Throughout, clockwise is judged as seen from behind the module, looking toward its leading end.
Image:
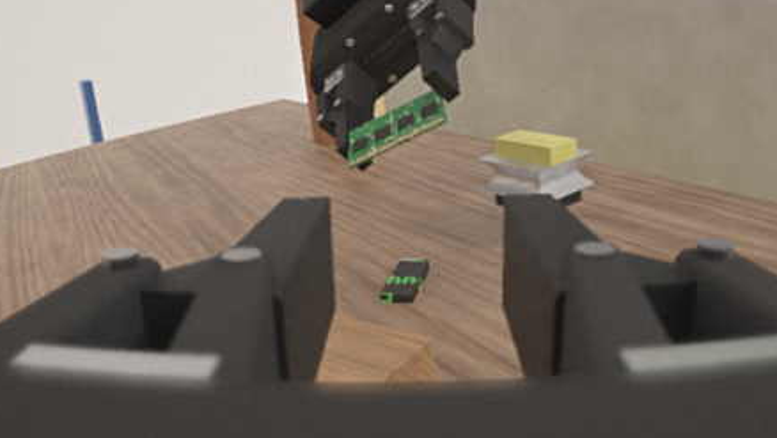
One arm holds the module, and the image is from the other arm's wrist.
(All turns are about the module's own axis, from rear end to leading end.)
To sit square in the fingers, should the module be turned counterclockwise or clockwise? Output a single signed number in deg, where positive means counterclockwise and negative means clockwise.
-14
